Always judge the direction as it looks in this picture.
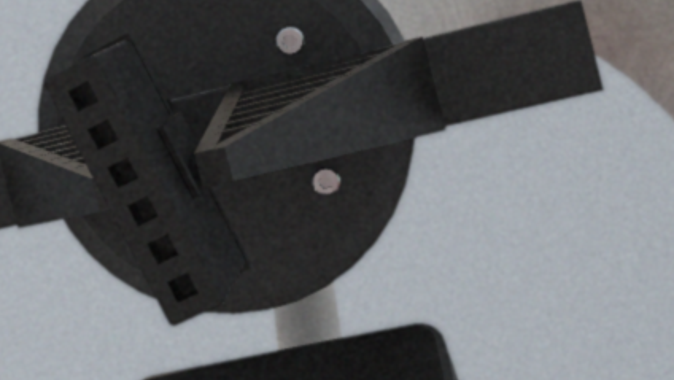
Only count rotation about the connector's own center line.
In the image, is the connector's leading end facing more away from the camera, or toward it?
toward
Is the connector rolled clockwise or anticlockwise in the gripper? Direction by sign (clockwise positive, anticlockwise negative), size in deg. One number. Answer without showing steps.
-13
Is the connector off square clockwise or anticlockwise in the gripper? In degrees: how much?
anticlockwise, 13 degrees
